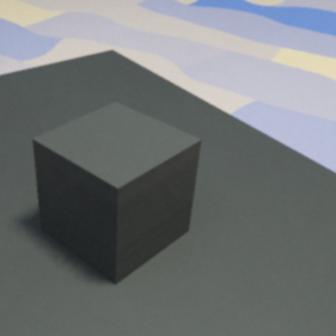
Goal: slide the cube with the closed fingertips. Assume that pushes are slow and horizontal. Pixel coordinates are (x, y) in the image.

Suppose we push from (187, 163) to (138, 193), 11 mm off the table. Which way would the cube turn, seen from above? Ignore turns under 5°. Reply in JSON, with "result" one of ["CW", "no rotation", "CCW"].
{"result": "no rotation"}

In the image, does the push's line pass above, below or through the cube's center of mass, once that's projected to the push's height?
Through it

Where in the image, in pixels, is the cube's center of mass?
(115, 187)

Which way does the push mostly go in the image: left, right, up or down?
left
